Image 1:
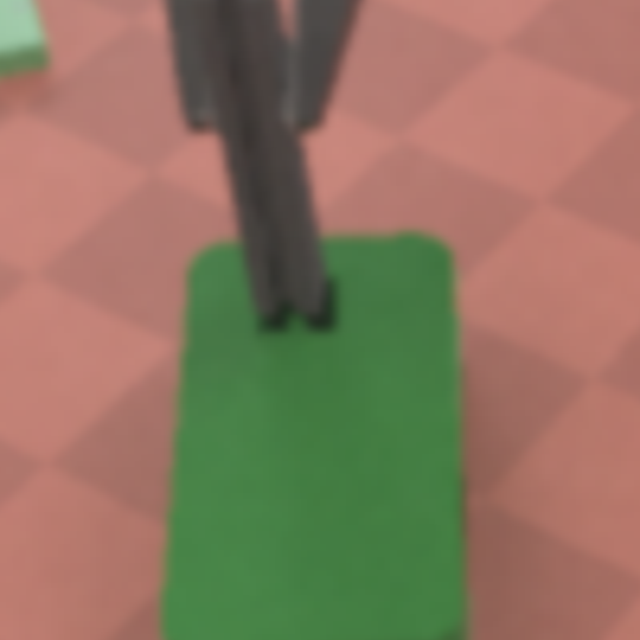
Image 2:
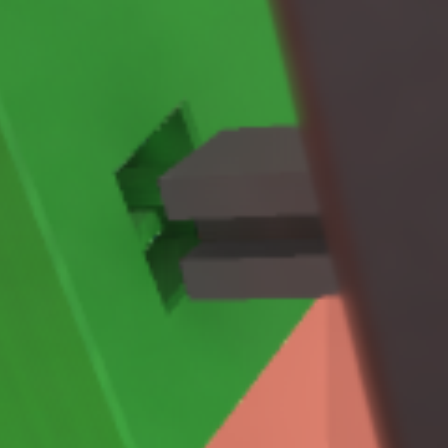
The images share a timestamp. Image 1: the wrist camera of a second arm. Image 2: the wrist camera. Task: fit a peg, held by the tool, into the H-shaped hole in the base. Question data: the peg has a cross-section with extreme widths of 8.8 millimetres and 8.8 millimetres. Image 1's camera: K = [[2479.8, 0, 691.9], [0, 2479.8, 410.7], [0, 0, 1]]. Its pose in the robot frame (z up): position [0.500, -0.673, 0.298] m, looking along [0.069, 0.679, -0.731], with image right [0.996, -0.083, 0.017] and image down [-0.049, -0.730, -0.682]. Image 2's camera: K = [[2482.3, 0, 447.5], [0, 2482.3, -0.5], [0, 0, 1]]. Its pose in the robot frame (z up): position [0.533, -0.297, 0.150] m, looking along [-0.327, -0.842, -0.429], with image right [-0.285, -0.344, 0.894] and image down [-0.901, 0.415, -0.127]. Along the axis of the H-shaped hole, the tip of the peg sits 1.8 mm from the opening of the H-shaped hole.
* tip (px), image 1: [291, 294]
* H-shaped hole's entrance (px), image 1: [297, 304]
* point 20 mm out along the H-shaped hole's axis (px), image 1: [282, 195]
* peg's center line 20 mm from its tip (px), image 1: [270, 180]
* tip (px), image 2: [201, 213]
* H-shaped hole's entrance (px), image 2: [176, 204]
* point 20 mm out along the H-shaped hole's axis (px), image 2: [439, 176]
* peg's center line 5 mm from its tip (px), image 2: [264, 211]
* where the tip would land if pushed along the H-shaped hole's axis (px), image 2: [179, 216]
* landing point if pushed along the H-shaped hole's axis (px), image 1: [292, 303]
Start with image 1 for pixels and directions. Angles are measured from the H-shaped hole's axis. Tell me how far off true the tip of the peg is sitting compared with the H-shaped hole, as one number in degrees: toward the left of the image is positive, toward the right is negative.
-2°
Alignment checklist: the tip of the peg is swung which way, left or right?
right
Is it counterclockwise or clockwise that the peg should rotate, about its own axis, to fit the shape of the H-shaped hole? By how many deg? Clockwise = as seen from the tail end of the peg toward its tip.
6° counterclockwise
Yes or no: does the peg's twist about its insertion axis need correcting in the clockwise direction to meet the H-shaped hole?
No
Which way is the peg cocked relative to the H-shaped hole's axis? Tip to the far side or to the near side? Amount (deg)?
3° to the near side
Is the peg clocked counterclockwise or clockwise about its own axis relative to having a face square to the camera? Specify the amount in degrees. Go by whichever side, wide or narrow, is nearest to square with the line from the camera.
Hard to tell from this view: somewhere between 33° clockwise and 1° counterclockwise. I'd look again from closer, or from another side.
